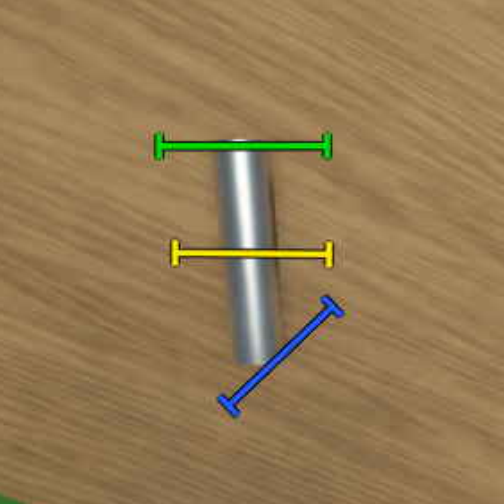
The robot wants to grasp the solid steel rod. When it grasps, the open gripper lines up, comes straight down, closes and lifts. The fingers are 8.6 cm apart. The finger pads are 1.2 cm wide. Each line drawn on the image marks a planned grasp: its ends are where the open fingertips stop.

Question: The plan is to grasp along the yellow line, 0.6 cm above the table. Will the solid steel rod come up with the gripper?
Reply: Yes.
